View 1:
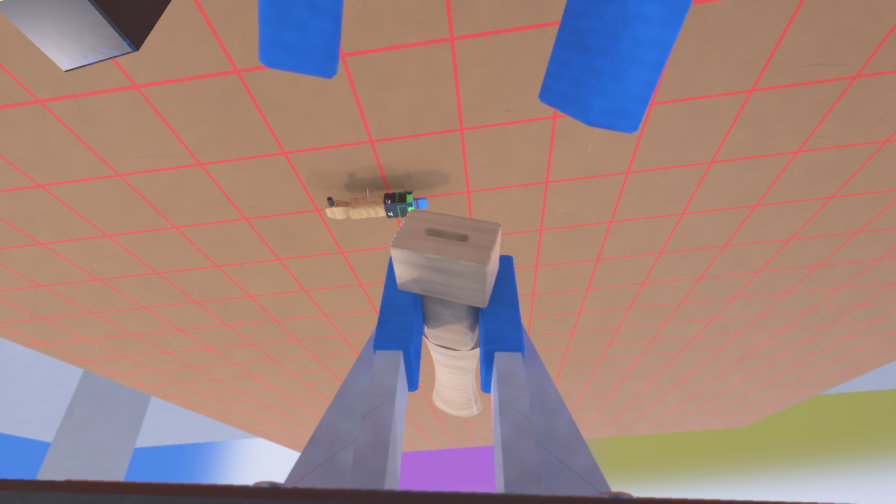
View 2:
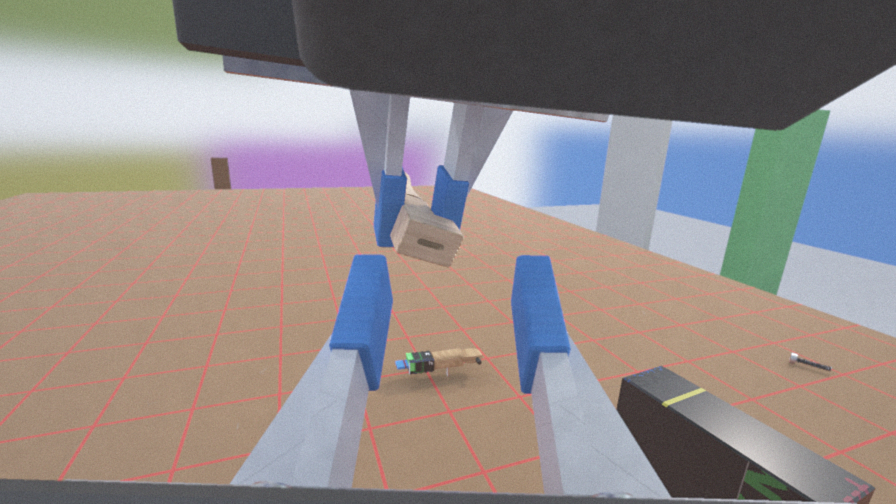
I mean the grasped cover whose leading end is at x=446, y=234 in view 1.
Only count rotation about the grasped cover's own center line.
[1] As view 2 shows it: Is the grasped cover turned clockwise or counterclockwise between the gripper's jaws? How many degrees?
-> Clockwise, 16 deg
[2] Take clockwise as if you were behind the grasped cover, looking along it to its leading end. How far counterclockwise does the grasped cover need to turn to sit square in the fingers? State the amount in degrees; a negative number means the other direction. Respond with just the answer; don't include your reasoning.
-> -16
